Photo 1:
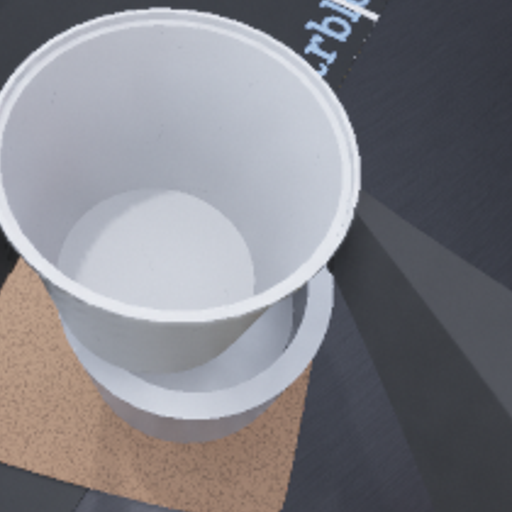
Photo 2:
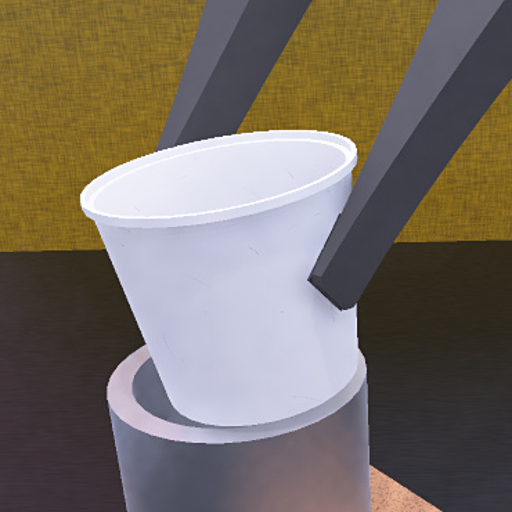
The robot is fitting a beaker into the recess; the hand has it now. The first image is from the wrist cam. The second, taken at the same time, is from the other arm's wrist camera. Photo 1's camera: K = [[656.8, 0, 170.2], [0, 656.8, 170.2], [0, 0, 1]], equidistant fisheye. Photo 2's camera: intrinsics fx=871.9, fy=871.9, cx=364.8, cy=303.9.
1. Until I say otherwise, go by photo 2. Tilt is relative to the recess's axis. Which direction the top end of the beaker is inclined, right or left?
It is inclined to the left.

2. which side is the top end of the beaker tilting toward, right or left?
left

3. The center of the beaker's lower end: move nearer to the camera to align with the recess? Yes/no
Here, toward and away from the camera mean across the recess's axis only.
no

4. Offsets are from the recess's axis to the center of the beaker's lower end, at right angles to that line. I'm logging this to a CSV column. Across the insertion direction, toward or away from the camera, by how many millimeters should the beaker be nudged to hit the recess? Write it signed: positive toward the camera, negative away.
-7
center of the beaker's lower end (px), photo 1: (156, 274)
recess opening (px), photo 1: (195, 279)
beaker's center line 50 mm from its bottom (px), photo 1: (173, 154)
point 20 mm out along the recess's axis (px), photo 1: (198, 248)
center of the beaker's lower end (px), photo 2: (263, 372)
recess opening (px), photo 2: (238, 372)
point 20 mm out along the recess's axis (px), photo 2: (231, 303)
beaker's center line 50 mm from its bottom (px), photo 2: (223, 186)
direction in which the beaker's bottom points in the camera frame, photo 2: [0.14, 0.90, 0.42]
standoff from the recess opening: 3 mm
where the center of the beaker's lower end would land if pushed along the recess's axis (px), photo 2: (264, 382)
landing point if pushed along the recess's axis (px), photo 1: (156, 278)
